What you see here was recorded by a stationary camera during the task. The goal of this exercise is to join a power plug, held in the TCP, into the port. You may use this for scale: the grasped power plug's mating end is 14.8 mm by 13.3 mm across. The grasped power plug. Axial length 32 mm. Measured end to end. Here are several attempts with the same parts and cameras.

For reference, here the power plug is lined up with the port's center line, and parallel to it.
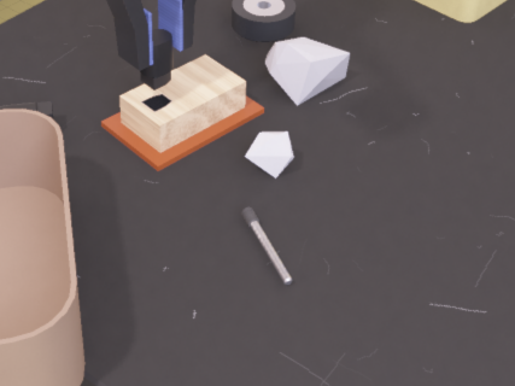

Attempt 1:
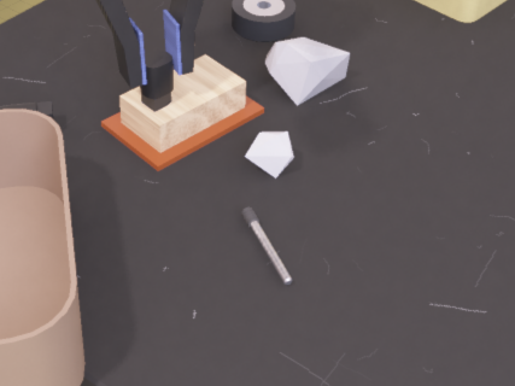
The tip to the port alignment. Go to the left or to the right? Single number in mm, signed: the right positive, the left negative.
0.0
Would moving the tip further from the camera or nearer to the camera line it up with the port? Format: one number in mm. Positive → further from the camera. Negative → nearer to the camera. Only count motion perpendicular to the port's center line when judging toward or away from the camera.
0.0
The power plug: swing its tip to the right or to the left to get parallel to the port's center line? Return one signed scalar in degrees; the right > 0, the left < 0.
0.0
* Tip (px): (157,101)
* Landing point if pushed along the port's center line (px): (157,102)
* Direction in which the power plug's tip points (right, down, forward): [-0.06, 0.83, 0.56]

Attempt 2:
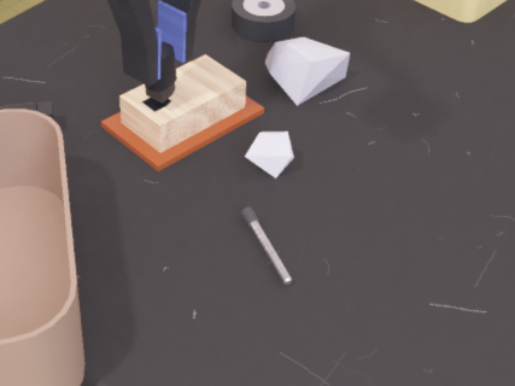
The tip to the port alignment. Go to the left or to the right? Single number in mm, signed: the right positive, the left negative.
-2.9
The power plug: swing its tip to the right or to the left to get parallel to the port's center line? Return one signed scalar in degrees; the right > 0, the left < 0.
-3.3
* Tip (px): (162,93)
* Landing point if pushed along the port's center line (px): (162,102)
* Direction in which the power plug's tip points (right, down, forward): [-0.01, 0.80, 0.61]

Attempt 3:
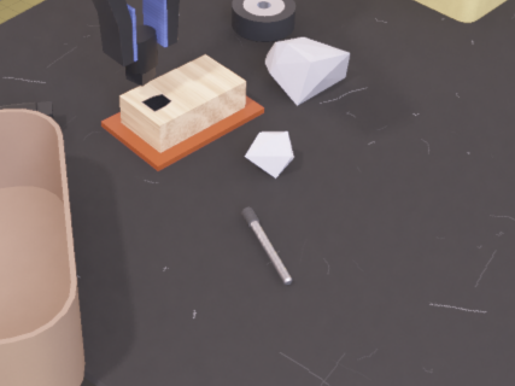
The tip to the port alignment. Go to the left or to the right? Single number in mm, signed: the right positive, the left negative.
8.8
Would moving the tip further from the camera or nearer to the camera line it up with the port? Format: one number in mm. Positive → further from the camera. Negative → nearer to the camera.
-3.6
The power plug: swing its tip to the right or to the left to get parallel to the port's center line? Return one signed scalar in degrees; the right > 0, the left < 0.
-0.4
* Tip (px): (142,77)
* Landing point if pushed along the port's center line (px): (143,99)
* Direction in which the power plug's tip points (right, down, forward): [-0.05, 0.82, 0.57]
